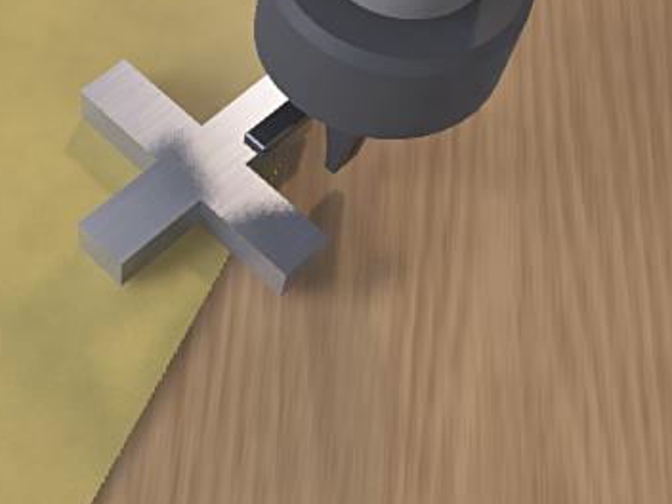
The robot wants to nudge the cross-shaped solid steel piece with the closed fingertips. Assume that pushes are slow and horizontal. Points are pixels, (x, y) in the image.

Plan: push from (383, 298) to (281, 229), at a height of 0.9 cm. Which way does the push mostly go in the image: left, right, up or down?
left

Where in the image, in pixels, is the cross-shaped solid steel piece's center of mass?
(199, 174)

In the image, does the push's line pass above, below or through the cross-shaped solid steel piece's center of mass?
Through it

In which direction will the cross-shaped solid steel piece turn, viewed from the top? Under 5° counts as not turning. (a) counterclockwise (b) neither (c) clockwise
b
